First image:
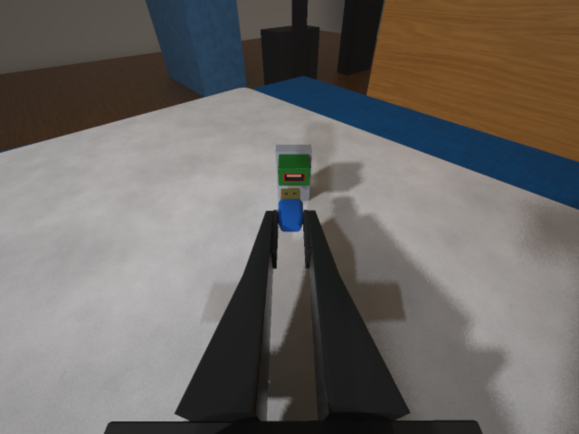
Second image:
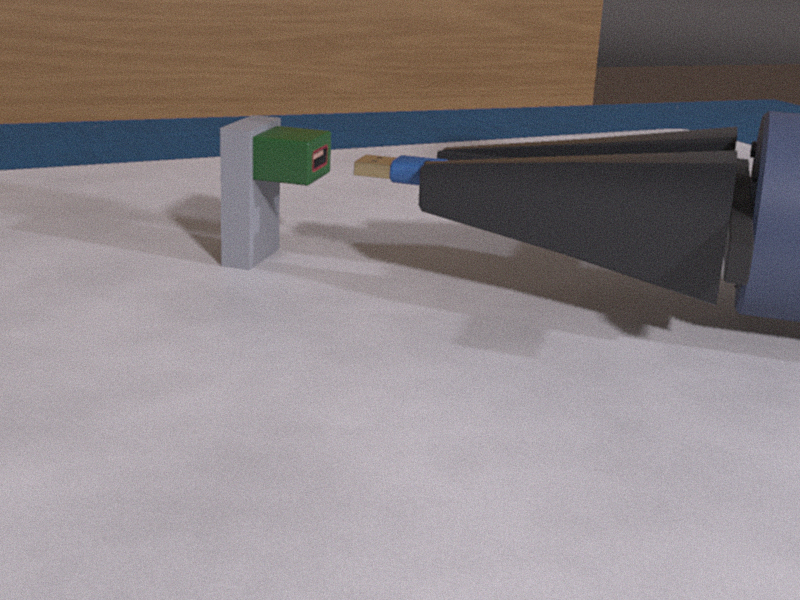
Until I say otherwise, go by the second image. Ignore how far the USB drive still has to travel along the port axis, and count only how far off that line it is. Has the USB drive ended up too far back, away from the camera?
No
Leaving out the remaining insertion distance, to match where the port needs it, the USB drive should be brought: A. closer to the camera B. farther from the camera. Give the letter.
B
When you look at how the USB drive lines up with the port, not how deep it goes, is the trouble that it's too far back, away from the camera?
No
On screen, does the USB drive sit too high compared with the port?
No
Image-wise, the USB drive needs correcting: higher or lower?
Higher
